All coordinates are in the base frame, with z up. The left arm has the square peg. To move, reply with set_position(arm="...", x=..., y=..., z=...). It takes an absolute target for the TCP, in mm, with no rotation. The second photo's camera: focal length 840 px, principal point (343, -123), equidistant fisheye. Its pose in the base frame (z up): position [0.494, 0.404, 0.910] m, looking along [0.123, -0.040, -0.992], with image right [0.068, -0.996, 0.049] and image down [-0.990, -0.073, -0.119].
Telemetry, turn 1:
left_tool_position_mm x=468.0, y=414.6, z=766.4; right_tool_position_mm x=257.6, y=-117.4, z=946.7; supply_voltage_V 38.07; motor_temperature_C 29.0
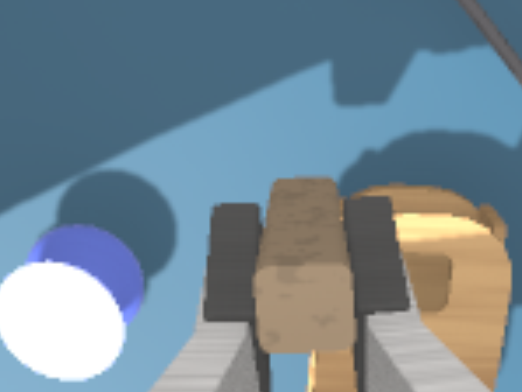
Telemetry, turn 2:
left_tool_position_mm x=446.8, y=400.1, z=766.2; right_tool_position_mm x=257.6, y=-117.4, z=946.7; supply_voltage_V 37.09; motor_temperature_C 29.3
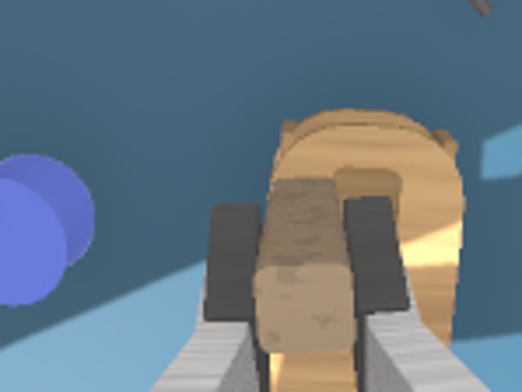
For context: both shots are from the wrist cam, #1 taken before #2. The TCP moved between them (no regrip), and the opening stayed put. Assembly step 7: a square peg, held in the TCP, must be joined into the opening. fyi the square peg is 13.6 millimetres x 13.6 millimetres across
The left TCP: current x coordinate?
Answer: 446.8 mm
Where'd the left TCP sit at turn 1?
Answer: x=468.0, y=414.6, z=766.4
